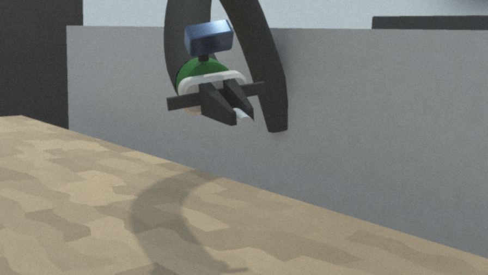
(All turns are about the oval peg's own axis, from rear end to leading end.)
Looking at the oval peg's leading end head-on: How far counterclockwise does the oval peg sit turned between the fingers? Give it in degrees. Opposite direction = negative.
-30

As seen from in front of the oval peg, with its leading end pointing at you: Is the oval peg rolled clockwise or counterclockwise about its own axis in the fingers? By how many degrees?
clockwise, 30 degrees

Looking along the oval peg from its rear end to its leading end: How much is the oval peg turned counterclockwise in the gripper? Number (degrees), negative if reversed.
30

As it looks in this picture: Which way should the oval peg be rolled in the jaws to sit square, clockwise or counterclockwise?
counterclockwise
